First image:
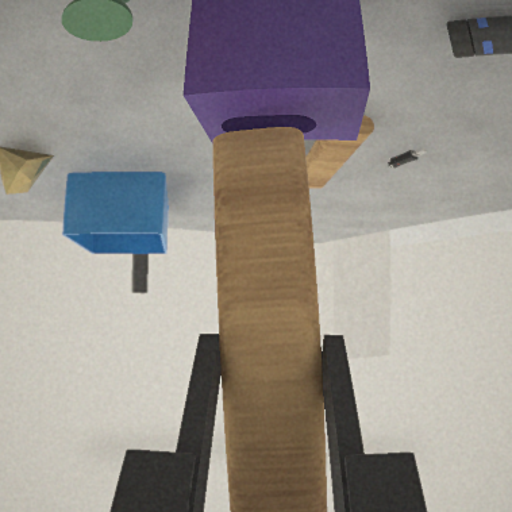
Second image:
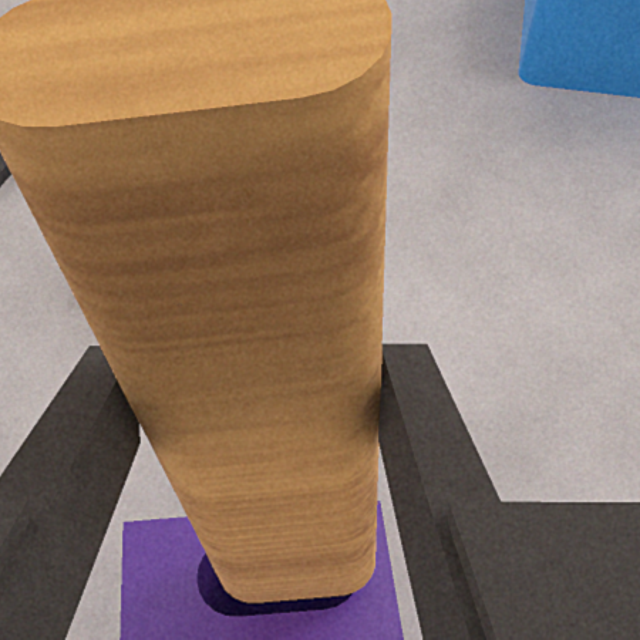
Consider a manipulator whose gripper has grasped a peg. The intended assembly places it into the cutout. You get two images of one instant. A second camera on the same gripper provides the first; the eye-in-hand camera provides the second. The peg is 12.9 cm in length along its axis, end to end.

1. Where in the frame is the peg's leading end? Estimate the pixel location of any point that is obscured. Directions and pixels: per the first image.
(257,139)

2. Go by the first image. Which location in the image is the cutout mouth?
(268,125)

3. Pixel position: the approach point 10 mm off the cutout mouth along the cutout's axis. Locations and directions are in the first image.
(268,152)

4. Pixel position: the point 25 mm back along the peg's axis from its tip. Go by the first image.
(262,208)

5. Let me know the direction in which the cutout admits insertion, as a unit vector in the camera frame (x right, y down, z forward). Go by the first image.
[0.01, -1.00, -0.02]

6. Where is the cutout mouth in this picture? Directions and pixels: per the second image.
(278,572)

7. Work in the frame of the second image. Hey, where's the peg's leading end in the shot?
(296,560)

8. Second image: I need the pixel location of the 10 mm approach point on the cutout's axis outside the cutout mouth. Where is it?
(277,552)

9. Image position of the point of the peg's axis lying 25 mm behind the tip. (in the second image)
(286,518)

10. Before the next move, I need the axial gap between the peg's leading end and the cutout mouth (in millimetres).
5.0

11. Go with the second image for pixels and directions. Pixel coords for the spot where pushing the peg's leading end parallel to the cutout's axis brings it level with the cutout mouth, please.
(296,570)

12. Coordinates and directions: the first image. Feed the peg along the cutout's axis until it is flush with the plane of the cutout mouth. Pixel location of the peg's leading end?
(258,126)

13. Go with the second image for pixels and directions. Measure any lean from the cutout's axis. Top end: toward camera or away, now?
toward

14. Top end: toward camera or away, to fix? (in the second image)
away

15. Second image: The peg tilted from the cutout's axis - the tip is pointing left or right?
Right

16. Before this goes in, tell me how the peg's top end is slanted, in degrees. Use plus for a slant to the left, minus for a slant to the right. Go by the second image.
+4°

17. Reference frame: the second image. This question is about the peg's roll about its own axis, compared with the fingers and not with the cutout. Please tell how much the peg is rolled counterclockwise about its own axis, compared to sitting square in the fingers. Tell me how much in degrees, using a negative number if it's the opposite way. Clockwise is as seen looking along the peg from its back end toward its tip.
+4

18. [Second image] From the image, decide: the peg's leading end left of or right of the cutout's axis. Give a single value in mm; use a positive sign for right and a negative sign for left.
+3.6

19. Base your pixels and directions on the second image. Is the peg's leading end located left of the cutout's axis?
No

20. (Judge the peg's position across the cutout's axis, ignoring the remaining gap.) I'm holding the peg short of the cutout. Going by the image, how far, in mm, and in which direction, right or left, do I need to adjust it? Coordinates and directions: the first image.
3.6 mm, right

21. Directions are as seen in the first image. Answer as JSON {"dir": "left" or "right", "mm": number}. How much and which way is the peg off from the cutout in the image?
{"dir": "left", "mm": 3.6}
